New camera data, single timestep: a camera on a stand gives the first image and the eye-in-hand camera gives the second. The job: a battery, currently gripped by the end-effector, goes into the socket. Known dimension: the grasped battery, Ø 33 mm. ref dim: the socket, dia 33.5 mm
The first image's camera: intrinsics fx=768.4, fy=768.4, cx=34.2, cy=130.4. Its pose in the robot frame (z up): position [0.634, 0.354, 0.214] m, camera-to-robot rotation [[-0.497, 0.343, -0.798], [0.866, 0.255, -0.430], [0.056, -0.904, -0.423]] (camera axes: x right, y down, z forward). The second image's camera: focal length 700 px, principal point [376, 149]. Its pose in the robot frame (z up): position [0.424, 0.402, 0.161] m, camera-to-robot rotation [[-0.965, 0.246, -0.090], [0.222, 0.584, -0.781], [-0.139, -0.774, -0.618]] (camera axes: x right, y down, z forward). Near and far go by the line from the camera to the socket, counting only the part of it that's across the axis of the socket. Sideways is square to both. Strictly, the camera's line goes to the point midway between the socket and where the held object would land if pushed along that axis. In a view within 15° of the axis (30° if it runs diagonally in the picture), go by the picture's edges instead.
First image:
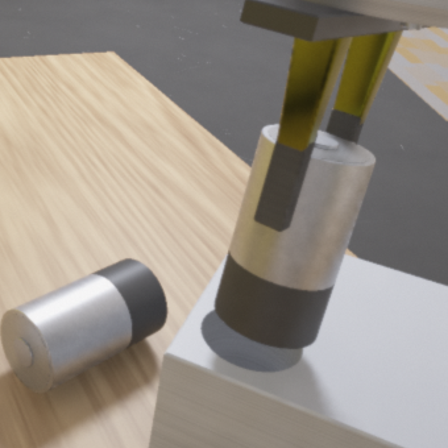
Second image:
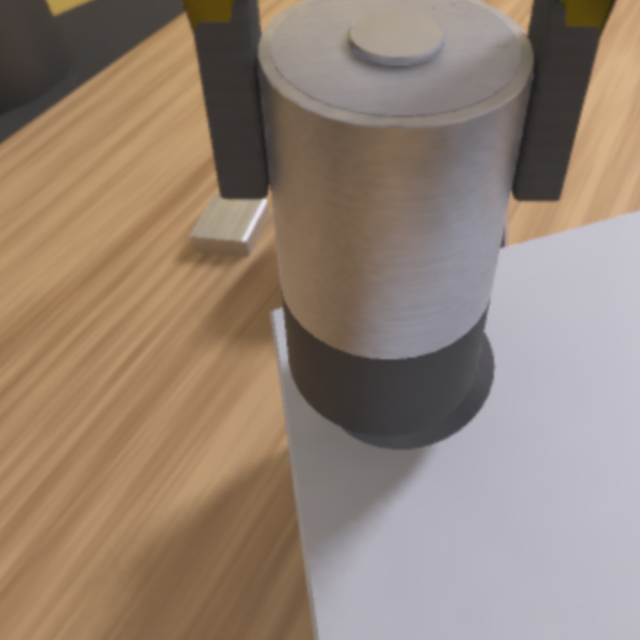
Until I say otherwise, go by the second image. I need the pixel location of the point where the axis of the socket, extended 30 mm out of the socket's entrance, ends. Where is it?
[383, 255]

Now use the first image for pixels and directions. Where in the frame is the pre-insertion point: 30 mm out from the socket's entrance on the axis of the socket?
[267, 261]

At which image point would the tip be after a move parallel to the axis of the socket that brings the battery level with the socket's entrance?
[258, 346]

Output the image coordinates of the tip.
[264, 319]

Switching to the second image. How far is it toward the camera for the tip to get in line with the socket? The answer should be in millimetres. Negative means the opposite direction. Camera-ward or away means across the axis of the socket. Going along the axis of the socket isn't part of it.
-3

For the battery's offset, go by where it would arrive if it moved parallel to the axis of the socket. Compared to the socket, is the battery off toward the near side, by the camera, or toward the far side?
Toward the near side, 3 mm.

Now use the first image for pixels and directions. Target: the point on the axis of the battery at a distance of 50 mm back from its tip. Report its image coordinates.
[307, 177]

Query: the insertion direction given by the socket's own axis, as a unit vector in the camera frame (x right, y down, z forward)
[-0.06, 0.90, 0.42]

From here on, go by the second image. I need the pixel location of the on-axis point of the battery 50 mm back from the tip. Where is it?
[392, 116]

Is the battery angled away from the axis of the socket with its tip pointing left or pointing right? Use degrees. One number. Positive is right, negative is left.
-9

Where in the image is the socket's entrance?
[404, 364]

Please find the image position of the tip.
[383, 347]

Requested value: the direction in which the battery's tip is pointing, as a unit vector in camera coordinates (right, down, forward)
[-0.02, 0.78, 0.63]

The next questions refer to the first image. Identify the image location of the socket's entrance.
[251, 336]

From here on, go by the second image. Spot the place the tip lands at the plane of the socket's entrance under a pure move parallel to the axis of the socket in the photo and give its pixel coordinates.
[391, 383]

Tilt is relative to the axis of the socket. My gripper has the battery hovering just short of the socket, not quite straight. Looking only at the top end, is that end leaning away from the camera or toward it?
Toward the camera.
